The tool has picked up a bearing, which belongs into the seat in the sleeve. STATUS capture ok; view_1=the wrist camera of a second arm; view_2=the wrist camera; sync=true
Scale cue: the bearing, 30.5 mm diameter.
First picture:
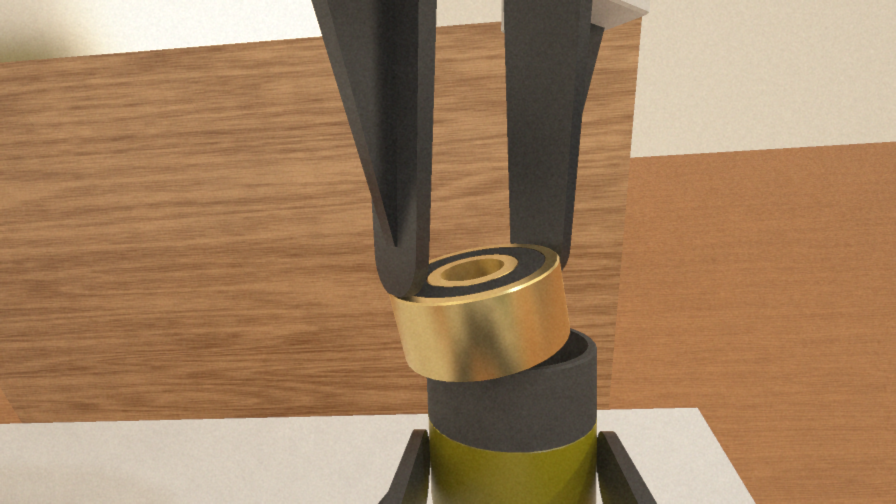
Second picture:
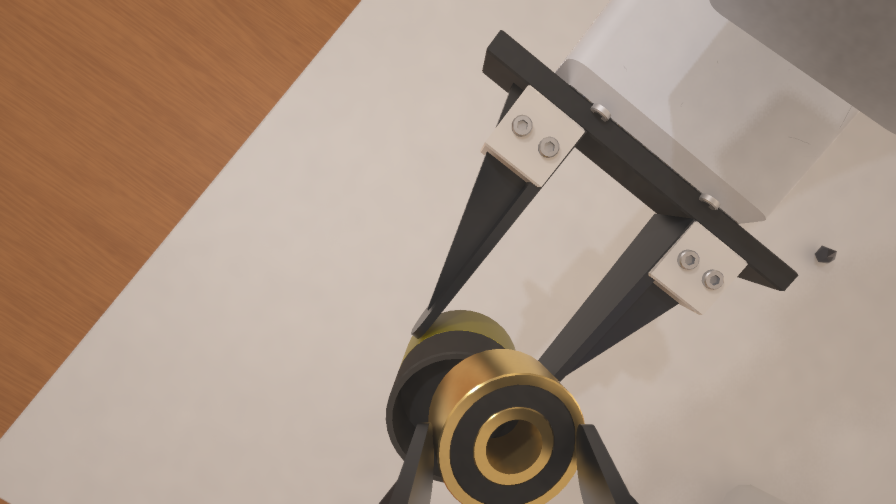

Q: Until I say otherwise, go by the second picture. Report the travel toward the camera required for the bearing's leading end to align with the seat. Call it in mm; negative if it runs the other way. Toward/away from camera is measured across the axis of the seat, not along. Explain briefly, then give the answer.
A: The second picture: leading end at (495, 413), seat at (457, 420)
The first picture: leading end at (486, 336), seat at (509, 341)
Let g be the gap along the axis, d the offset away from the second picture's camera, and s the offset to the right in the second picture
s ≈ 8.7 mm
In the second picture it looks -2.0 mm out along the axis: 0.51 g + 0.86 d - 0.07 s = -2.0
In the first picture it looks 0.9 mm out along the axis: 0.96 g + 0.22 d - 0.19 s = 0.9
Solving: g = 3.5 mm, d = -3.7 mm
=> -3.7

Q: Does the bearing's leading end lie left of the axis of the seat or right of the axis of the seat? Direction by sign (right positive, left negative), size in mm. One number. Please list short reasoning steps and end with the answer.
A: Leading end at (495, 413), seat at (457, 420)
Gap along the axis ≈ 3.5 mm
Pushed straight in, it lands at (495, 405)
Its miss has a component of 37.7 px right
Scale that way ≈ 4.31 px/mm
Offset = 37.7 / 4.31 = 8.7 mm
=> +8.7
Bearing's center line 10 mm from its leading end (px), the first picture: (475, 285)
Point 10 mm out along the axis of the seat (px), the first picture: (508, 292)
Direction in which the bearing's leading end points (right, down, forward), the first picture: [0.20, 0.95, 0.25]
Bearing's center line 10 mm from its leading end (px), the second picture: (509, 438)
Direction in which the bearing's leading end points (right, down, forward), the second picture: [-0.19, -0.16, 0.97]
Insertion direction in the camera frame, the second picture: [0.03, -0.18, 0.98]
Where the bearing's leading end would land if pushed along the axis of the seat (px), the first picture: (486, 354)

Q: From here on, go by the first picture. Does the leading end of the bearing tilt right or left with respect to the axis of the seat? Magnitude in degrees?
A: Right, 9°

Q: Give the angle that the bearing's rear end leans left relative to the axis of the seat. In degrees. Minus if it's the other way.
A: +9
